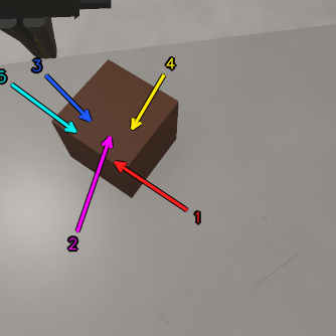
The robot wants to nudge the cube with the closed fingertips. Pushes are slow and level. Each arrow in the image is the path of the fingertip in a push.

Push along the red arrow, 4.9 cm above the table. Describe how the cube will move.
It slides, and turns clockwise by about 20° (seen from above).
